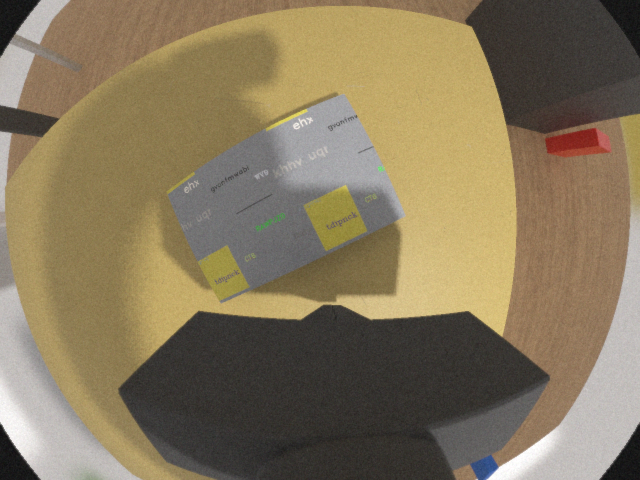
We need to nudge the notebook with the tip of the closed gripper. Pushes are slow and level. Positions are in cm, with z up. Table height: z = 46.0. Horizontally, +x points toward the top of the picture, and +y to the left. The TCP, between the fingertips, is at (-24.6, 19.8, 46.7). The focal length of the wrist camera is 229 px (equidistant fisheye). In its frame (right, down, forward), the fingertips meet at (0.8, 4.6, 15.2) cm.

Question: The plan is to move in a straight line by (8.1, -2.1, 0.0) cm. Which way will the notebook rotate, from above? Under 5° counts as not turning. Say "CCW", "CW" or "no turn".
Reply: CCW
